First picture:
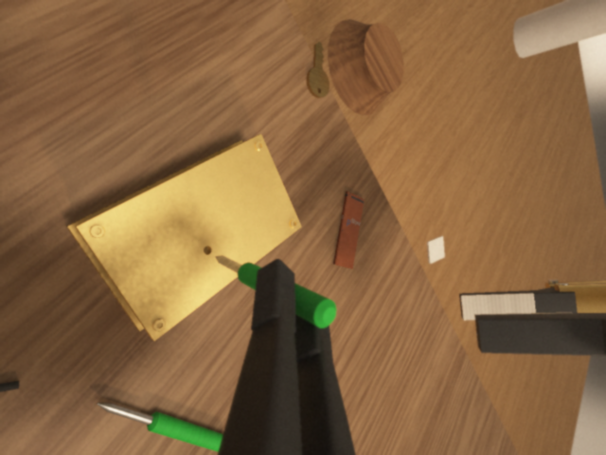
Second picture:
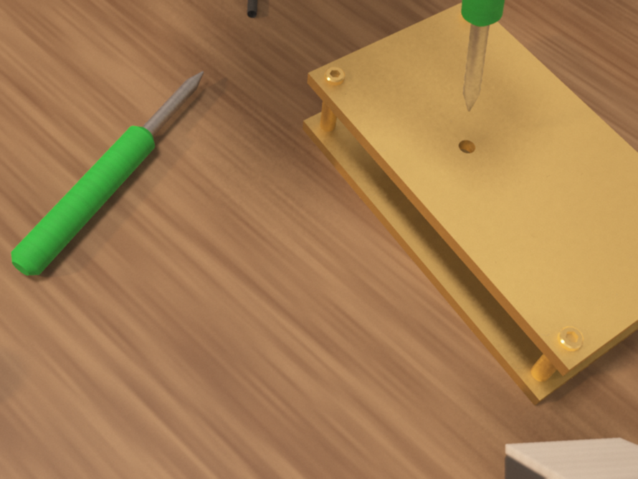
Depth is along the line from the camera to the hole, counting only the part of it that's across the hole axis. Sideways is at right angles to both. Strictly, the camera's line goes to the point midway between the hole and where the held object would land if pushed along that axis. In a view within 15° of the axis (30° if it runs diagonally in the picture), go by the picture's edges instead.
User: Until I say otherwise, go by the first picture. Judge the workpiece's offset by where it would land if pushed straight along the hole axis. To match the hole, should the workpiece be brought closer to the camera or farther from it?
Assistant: Farther
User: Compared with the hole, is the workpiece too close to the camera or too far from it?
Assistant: Too close
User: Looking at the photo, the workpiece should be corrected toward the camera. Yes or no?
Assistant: No
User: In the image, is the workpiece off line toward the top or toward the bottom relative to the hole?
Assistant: Toward the bottom
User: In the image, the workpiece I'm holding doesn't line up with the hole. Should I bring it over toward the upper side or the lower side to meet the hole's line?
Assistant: upper
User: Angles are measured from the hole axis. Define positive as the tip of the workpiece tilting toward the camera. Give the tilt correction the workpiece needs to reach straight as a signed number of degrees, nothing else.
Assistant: 2
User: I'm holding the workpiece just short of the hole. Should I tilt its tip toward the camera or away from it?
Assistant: Toward the camera.
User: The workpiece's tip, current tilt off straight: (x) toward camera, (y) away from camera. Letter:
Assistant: y
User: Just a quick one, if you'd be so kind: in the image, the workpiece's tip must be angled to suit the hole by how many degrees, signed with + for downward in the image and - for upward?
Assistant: +9°
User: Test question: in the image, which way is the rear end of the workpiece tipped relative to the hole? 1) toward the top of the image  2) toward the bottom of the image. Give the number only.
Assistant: 2
